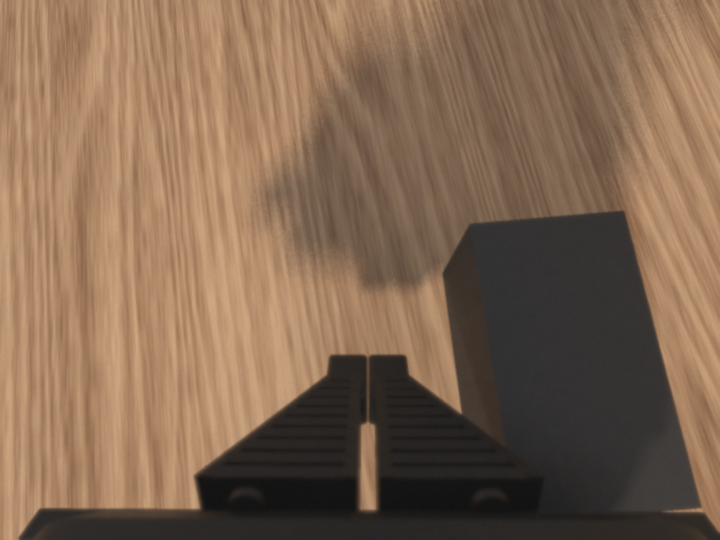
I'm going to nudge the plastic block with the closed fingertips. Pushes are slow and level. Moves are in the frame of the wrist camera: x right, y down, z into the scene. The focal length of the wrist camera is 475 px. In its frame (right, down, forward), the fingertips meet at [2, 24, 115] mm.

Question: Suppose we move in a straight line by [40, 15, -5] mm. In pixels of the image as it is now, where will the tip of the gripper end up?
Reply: [542, 437]

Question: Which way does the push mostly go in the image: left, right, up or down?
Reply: right

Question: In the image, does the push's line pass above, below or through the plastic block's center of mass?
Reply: Below it

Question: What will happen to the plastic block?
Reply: It slides, and turns counterclockwise by about 40° (seen from above).
